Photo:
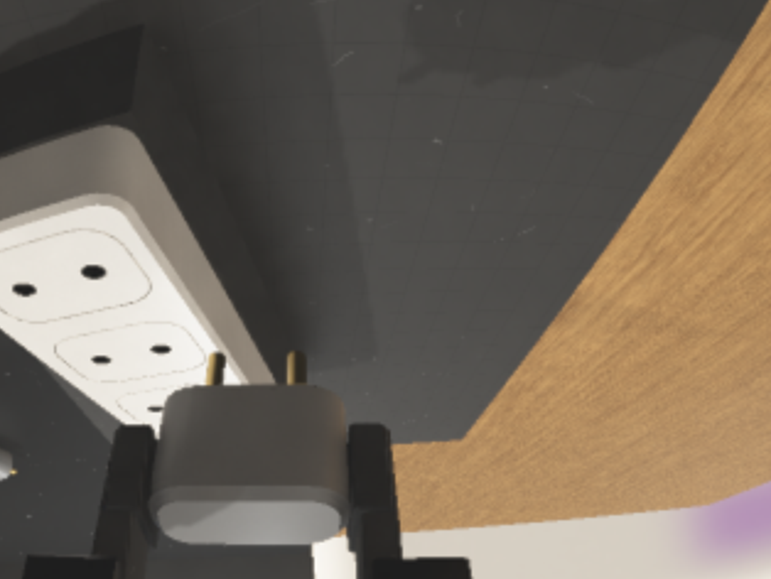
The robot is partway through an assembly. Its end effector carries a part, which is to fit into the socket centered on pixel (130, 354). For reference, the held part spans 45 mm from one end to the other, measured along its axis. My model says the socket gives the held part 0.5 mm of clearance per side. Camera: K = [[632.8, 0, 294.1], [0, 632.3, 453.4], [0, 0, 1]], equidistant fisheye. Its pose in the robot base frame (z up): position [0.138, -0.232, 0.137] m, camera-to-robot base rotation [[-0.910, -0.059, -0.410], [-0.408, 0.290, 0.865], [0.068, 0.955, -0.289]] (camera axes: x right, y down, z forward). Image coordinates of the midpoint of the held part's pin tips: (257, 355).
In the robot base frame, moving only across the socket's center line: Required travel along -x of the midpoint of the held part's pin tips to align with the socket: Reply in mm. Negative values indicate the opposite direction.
-24
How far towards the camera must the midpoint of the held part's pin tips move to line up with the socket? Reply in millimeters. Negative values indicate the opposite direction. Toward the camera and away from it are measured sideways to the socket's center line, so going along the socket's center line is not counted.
-30
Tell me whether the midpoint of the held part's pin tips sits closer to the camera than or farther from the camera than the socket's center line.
Closer
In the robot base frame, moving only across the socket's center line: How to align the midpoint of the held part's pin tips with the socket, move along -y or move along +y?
+y
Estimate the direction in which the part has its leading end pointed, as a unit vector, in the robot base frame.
[-0.19, 0.27, -0.94]
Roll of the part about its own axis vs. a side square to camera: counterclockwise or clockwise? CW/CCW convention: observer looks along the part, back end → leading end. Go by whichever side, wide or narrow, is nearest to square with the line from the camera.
Counterclockwise
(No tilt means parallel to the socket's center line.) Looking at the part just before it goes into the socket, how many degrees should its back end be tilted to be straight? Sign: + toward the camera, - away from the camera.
-18°
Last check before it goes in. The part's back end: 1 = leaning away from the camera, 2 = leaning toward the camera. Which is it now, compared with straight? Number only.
2
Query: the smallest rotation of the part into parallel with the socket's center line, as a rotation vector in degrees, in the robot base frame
[-16, -11, 0]
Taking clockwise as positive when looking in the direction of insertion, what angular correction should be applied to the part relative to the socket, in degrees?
-11°
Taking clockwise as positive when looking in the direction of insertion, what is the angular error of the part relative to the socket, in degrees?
11°
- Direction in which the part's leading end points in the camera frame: [0.00, -0.81, 0.58]
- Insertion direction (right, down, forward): [-0.07, -0.96, 0.29]
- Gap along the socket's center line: 16 mm
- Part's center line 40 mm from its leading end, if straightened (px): (266, 522)
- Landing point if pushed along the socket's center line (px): (254, 300)
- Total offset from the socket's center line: 45 mm
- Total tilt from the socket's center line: 19°
